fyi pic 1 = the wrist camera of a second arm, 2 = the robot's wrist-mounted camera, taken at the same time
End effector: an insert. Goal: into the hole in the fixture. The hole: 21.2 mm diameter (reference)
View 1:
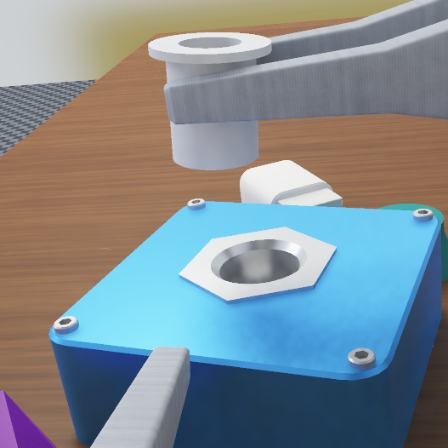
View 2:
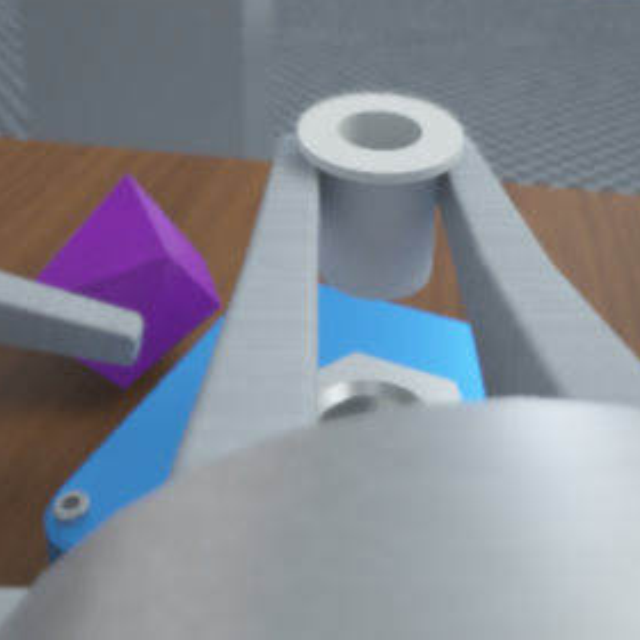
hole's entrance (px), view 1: (258, 260)
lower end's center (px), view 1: (216, 156)
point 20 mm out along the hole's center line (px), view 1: (249, 188)
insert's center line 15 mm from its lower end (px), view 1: (212, 94)
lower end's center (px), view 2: (373, 262)
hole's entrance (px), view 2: (371, 427)
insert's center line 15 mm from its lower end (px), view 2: (377, 190)
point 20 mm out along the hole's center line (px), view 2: (374, 332)
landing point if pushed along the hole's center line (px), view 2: (369, 399)
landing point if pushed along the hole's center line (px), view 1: (231, 263)
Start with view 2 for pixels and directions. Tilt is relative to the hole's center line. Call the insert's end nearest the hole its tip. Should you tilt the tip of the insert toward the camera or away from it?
toward
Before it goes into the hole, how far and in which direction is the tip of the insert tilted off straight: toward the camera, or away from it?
5° away from the camera
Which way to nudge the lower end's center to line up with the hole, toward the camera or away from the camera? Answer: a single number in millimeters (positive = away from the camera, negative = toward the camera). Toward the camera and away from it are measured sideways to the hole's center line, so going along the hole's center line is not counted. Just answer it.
-7.2
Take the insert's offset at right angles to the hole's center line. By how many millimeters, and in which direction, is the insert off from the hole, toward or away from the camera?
7.2 mm away from the camera
